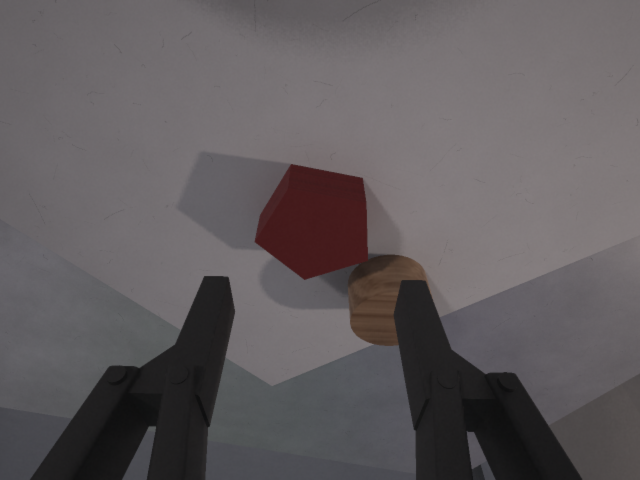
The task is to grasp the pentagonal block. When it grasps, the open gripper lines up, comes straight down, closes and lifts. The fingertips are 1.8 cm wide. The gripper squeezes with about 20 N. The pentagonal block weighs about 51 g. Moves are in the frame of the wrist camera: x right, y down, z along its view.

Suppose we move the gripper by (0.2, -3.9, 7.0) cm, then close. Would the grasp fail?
Yes

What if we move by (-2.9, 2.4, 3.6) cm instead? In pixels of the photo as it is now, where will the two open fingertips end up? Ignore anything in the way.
(182, 339) and (311, 341)

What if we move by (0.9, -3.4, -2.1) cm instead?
(248, 183) and (444, 188)
